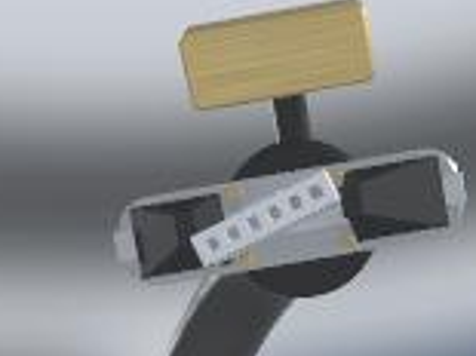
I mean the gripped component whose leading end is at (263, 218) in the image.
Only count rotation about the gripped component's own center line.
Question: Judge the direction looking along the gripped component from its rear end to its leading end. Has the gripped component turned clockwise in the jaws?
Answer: Yes
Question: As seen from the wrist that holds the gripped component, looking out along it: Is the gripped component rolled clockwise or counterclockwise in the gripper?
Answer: Clockwise
